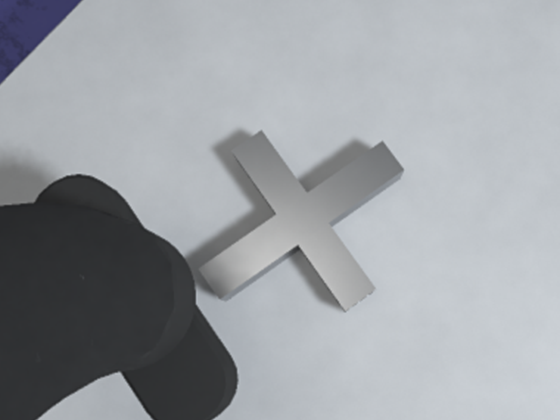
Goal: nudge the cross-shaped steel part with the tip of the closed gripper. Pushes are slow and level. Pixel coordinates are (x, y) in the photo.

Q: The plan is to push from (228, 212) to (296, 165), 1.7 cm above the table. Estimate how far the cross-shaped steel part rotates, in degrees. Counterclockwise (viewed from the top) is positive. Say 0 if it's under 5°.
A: -26
